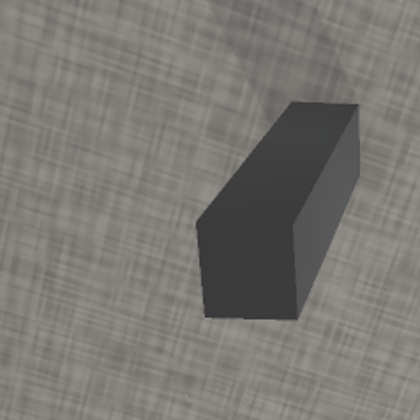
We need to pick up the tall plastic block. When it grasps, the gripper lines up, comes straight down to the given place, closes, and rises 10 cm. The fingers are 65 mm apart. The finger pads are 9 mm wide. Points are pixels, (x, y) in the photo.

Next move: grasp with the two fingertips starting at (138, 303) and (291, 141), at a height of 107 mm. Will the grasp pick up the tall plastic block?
No.
